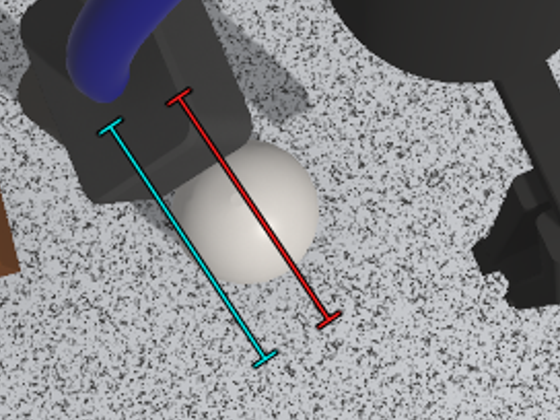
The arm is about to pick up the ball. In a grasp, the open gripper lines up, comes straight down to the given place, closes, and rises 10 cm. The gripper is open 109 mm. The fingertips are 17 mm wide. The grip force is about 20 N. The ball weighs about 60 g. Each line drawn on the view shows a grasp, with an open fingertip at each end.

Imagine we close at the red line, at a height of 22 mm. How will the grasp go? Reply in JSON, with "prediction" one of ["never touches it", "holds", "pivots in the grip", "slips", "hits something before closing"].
{"prediction": "holds"}
